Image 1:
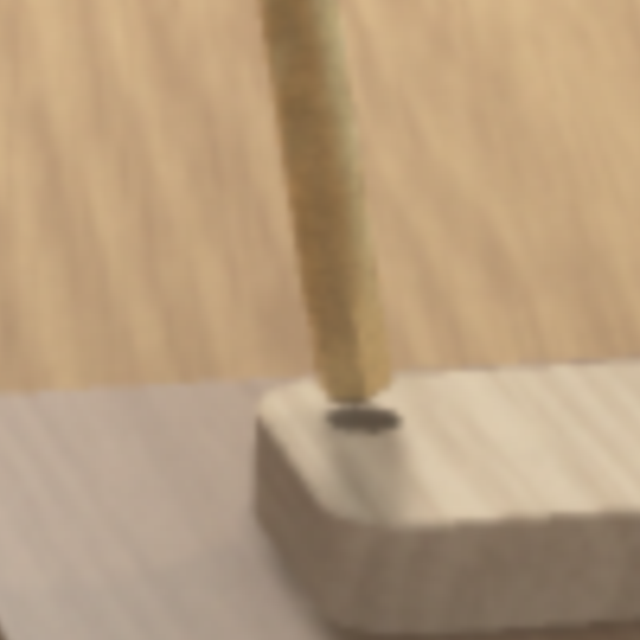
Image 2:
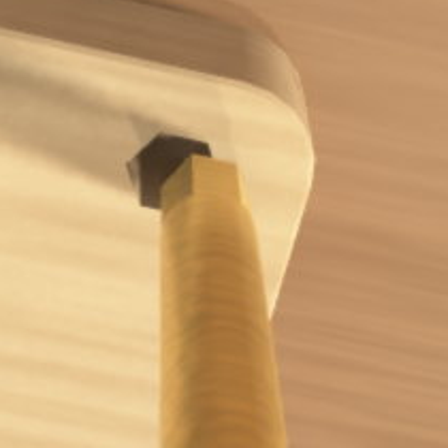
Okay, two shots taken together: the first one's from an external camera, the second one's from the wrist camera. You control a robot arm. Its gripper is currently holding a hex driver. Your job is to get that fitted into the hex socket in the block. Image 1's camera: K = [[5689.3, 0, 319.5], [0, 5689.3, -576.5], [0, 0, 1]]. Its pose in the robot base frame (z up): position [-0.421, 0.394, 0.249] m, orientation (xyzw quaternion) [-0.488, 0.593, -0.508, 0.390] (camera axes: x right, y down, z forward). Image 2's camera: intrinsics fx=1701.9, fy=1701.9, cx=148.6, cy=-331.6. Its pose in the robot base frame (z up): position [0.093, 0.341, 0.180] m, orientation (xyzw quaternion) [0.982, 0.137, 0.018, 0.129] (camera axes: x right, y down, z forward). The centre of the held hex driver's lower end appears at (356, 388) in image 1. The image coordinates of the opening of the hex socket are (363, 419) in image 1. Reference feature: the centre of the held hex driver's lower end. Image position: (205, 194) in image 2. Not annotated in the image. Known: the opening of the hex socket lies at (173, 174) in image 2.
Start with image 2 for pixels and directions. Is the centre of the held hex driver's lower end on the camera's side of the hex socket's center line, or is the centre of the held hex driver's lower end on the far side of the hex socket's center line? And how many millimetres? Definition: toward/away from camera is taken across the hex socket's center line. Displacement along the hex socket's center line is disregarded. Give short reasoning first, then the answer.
Image 2: tip at (205, 194), hex socket at (173, 174)
Image 1: tip at (356, 388), hex socket at (363, 419)
Let g be the gap along the axis, d the offset away from image 2's camera, and s the offset to the right in image 2
s ≈ 2.8 mm
In image 2 it looks 1.7 mm out along the axis: 0.52 g + 0.85 d - 0.01 s = 1.7
In image 1 it looks 3.1 mm out along the axis: 0.94 g + 0.18 d + 0.29 s = 3.1
Solving: g = 2.3 mm, d = 0.6 mm
So: far side, 0.6 mm
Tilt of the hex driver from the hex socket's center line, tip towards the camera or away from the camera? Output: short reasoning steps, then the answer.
If it were straight, the hex driver would be seen about 32° from end-on
It's seen about 21° from end-on
Its back end leans 32 - 21 = 11° towards the camera, so its tip points away from the camera
So: away
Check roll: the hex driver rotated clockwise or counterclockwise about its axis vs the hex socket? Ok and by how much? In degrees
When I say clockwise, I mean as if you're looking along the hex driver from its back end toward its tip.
counterclockwise, 2°
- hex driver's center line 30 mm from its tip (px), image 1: (316, 121)
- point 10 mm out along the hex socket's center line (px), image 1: (366, 325)
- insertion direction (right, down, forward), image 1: [-0.03, 0.98, 0.18]
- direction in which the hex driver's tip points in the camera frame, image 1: [0.14, 0.95, 0.28]
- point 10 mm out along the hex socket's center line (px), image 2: (175, 239)
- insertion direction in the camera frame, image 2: [0.00, -0.26, 0.97]
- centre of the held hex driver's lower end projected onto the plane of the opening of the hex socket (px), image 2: (204, 180)
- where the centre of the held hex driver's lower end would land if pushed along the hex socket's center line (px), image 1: (355, 409)
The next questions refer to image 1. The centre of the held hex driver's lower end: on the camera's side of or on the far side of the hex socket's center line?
far side
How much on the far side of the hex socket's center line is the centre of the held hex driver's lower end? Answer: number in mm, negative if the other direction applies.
2.7
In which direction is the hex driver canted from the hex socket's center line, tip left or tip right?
right
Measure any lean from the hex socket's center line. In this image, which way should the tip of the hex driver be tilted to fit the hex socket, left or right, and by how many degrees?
Left, 10 degrees
